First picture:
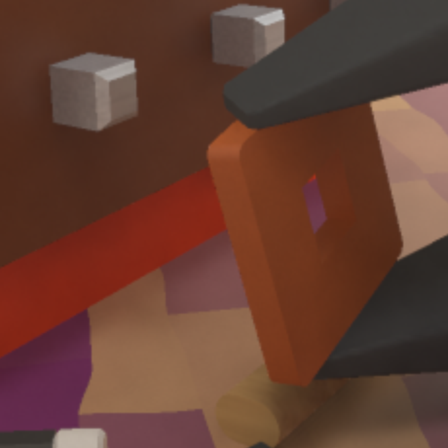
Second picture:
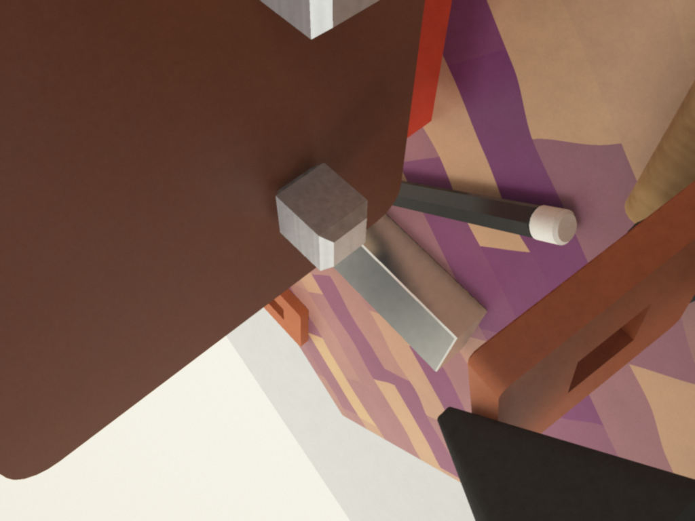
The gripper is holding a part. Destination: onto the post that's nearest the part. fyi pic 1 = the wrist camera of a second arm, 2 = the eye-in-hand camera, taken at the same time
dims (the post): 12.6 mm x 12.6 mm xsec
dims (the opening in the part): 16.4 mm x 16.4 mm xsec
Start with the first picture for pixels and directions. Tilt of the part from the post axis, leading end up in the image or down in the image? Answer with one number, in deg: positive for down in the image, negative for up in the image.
9

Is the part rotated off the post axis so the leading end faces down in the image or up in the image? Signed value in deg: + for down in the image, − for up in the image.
9

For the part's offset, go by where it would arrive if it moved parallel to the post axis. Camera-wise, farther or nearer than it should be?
Farther

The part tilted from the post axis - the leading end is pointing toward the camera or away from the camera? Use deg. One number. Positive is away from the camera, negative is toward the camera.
-1

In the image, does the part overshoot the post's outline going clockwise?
No.

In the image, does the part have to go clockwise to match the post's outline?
Yes.
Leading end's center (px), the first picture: (299, 203)
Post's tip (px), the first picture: (123, 96)
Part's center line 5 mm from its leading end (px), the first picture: (321, 204)
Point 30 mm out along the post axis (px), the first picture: (238, 116)
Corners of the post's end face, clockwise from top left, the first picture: (108, 81), (135, 71), (137, 110), (111, 120)
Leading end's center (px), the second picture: (578, 322)
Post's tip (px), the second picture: (350, 242)
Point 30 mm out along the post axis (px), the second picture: (462, 345)
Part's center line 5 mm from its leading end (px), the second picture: (599, 342)
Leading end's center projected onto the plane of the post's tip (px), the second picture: (413, 186)
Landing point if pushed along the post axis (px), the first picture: (137, 169)

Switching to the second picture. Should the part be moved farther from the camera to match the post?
No

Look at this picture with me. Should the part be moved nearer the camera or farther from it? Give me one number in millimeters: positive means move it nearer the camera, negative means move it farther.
+5 mm
